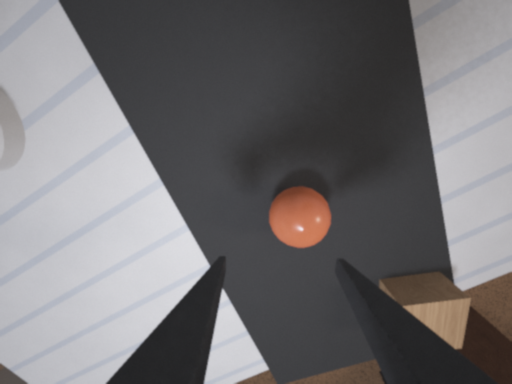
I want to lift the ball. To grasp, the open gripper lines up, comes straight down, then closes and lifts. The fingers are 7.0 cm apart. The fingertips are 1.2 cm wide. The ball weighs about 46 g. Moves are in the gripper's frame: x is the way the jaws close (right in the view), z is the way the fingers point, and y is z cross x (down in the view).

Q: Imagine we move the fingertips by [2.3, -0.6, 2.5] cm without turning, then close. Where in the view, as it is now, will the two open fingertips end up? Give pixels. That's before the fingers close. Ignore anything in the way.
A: [261, 235] and [356, 237]

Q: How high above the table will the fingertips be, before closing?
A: 6.0 cm

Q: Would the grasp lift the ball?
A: No

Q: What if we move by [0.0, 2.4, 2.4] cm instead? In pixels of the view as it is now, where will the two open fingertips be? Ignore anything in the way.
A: [230, 269] and [320, 271]

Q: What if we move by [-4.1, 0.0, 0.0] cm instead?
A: [161, 261] and [271, 263]
